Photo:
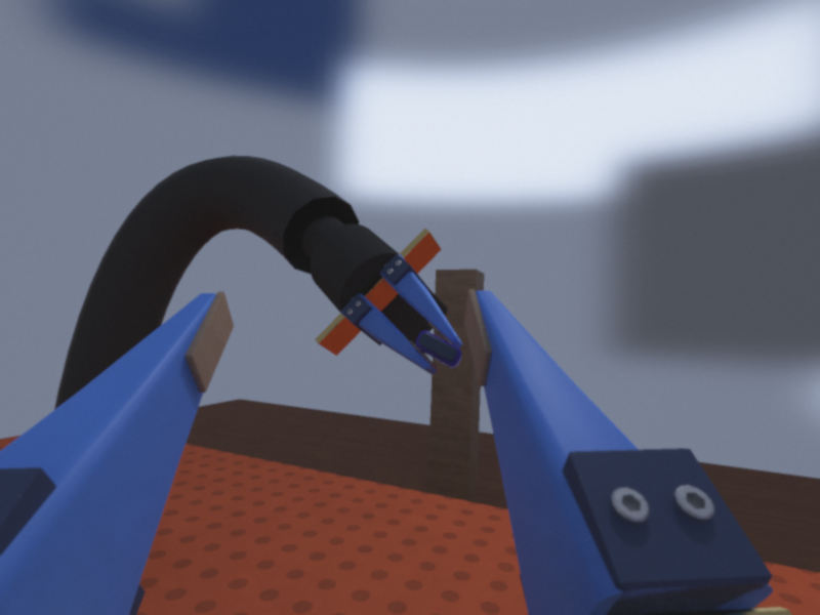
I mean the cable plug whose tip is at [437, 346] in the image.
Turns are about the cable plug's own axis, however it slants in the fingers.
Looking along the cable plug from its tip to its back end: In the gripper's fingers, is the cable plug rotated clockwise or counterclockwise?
Counterclockwise

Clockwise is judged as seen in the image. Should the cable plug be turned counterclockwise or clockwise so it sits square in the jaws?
Clockwise

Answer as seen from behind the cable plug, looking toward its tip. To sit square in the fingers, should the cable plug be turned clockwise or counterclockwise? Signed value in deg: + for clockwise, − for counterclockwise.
-15

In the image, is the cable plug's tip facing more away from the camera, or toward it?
Toward

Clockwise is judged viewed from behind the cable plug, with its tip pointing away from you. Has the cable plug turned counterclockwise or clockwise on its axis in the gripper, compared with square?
Clockwise
